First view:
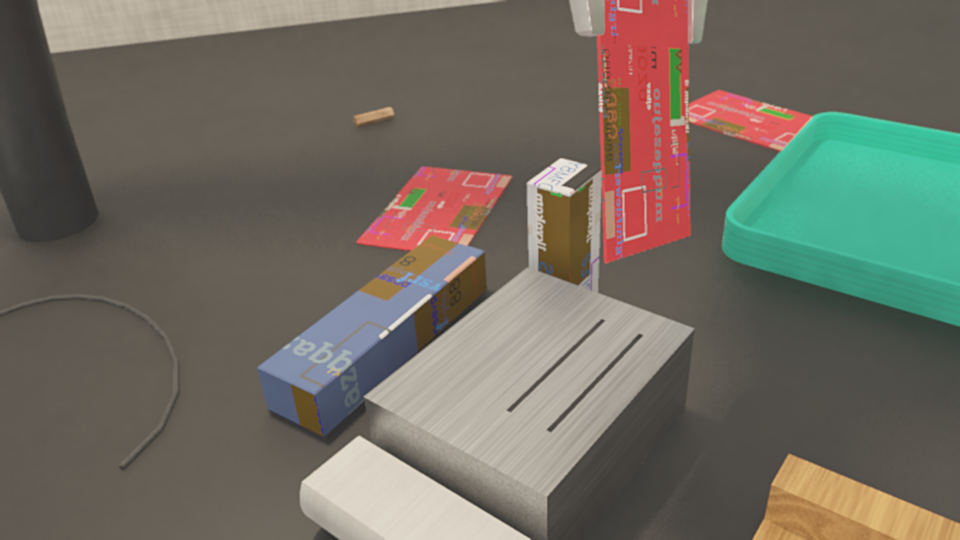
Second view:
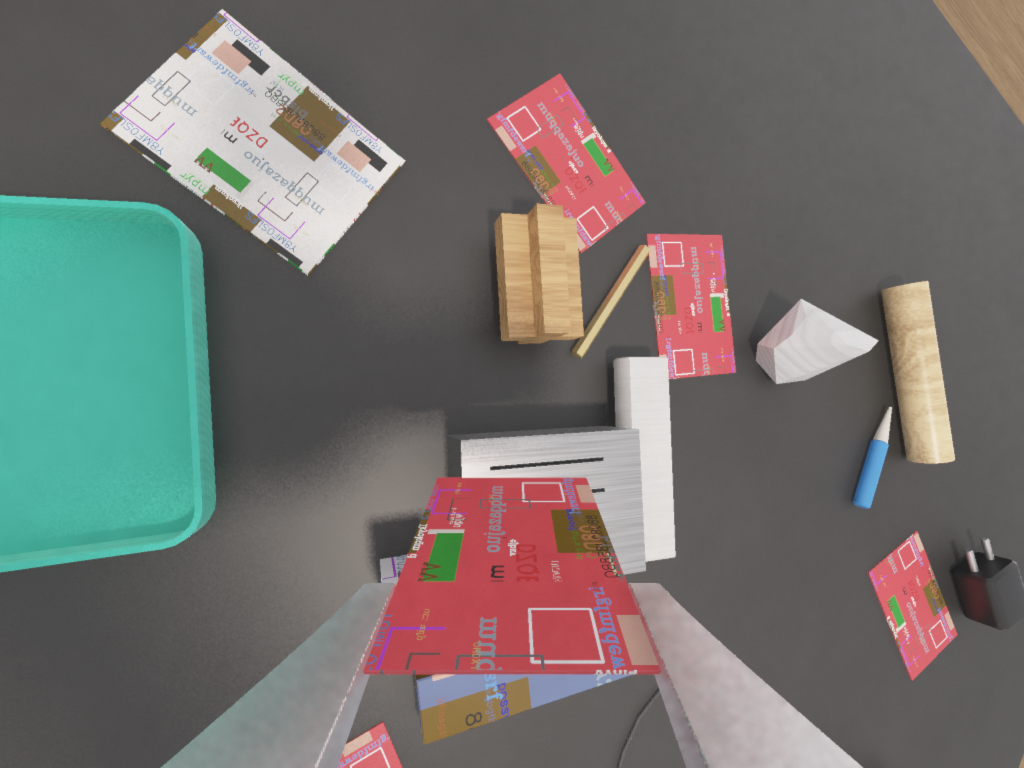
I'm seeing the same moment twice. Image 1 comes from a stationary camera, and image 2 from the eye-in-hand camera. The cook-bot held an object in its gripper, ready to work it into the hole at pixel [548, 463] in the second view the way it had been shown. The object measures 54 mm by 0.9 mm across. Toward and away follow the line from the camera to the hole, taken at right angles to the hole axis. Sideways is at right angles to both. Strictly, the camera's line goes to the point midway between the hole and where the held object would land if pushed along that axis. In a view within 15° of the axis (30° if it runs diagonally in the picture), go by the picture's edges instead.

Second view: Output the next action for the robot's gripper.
Swing the object's tail end 20° toward the top of the picture and 11° further from the camera, pivoting on its tip. Shift the object 10.8 mm toward the top of the picture and 25.8 mm further from the camera. Then slide it straight in.
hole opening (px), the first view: [598, 379]
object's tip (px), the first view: [650, 248]
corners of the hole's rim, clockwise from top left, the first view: [638, 334], [643, 335], [552, 431], [546, 429]
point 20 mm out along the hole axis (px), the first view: [600, 327]
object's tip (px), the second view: [511, 478]
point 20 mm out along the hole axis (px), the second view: [567, 469]
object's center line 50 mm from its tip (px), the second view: [511, 558]
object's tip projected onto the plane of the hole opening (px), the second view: [488, 466]
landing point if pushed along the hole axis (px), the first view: [644, 334]
